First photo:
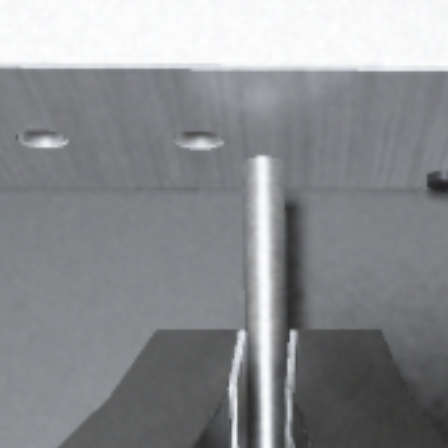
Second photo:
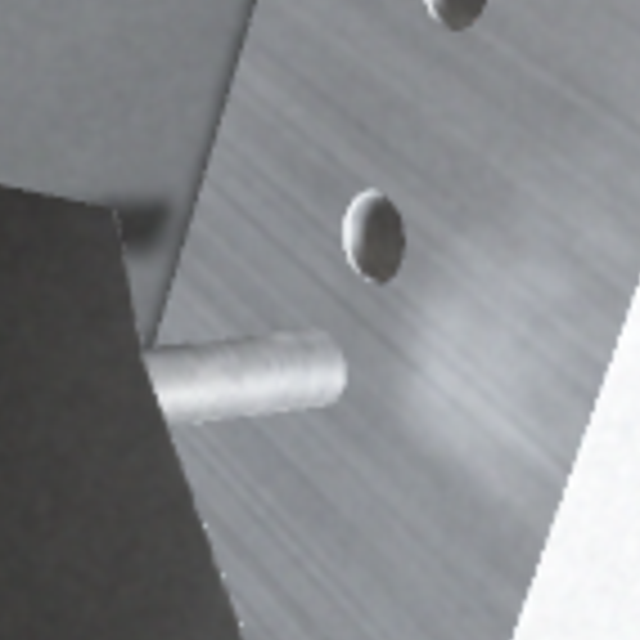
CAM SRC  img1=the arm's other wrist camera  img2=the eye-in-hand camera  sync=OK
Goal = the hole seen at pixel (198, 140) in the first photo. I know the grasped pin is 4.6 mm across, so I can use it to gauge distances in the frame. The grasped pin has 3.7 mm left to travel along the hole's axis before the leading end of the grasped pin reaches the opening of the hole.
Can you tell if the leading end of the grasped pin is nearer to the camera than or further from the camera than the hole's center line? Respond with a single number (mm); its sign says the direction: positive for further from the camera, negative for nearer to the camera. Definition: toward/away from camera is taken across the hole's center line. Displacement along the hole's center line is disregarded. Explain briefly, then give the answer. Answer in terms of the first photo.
The first photo: tip at (263, 164), hole at (198, 140)
The second photo: tip at (320, 367), hole at (373, 237)
Let g be the gap along the axis, d the offset away from the first photo's camera, and s the offset to the right in the first photo
s ≈ 7.3 mm
In the first photo it looks 2.4 mm out along the axis: 0.94 g + 0.34 d - 0.01 s = 2.4
In the second photo it looks 7.7 mm across the axis (down is positive): -0.57 d + 0.82 s = 7.7
Solving: g = 3.7 mm, d = -3.0 mm
Answer: -3.0
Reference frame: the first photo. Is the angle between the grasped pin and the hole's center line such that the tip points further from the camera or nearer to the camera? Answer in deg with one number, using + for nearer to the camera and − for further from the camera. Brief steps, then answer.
If it were straight, the grasped pin would be seen about 71° from end-on
It's seen about 71° from end-on
Its back end leans 71 - 71 = 0°
Answer: 0
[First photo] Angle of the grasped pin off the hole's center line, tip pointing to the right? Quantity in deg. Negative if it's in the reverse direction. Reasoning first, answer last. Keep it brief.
Tip at (263, 164)
20 mm back along its center line: (266, 340)
If it were straight, that would be at (262, 341)
The difference has a component of 3.4 px to the right
At about 9.18 px/mm, that's 3.4 / 9.18 = 0.4 mm
Its back end leans asin(0.4 / 20) = 1° that way, so its tip points to the left
Answer: -1
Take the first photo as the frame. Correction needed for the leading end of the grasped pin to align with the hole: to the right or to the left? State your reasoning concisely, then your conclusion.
Tip at (263, 164), hole at (198, 140)
Gap along the axis ≈ 3.7 mm
Pushed straight in, it lands at (263, 132)
Its miss has a component of 65.1 px to the right
Scale that way ≈ 8.95 px/mm
Offset = 65.1 / 8.95 = 7.3 mm
Answer: Left
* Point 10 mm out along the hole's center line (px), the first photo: (197, 226)
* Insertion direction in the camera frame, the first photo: [0.00, -0.99, 0.12]
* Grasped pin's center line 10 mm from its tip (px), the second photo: (189, 382)
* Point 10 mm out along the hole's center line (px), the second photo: (246, 244)
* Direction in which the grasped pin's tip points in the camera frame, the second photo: [0.84, 0.05, 0.54]
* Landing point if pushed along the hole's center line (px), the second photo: (366, 363)
